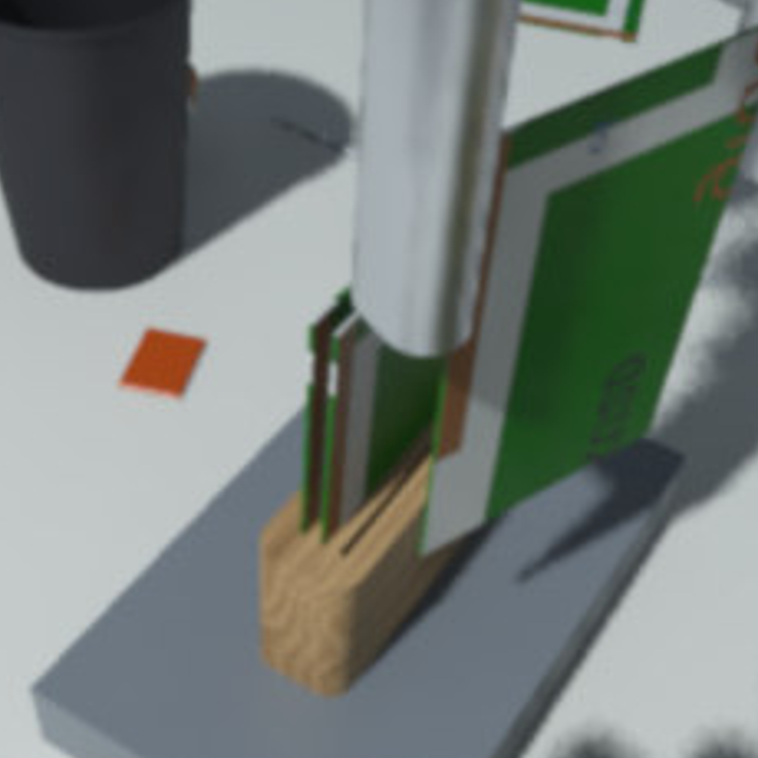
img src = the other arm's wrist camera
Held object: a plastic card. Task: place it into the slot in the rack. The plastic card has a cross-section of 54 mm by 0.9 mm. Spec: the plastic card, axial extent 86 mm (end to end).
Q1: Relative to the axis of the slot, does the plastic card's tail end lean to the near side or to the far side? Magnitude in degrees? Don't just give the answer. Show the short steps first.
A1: Tip at [538, 491]
50 mm back along its center line: [589, 285]
If it were straight, that would be at [595, 275]
The difference has a component of 10.5 px to the near side
At about 4.11 px/mm, that's 10.5 / 4.11 = 2.6 mm
Its tail end leans asin(2.6 / 50) = 3° that way, so its tip points to the far side
Answer: 3 degrees to the near side
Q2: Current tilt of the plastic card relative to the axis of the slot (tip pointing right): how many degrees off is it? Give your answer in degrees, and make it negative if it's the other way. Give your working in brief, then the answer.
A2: Tip at [538, 491]
50 mm back along its center line: [589, 285]
If it were straight, that would be at [595, 275]
The difference has a component of 4.5 px left
At about 6.59 px/mm, that's 4.5 / 6.59 = 0.7 mm
Its tail end leans asin(0.7 / 50) = 1° that way, so its tip points right
Answer: 1
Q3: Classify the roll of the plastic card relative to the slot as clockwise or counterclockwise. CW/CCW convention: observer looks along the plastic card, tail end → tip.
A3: Clockwise
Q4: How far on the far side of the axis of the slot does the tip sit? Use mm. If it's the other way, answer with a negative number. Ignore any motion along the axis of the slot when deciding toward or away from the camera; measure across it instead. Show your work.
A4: Tip at [538, 491], slot at [416, 467]
Gap along the axis ≈ 11.5 mm
Pushed straight in, it lands at [527, 531]
Its miss has a component of 41.3 px to the near side
Scale that way ≈ 3.81 px/mm
Offset = 41.3 / 3.81 = 10.8 mm
Answer: -10.8
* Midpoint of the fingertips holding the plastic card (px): [596, 225]
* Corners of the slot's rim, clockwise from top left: [476, 390], [482, 393], [347, 553], [341, 550]
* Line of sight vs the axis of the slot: 43 degrees
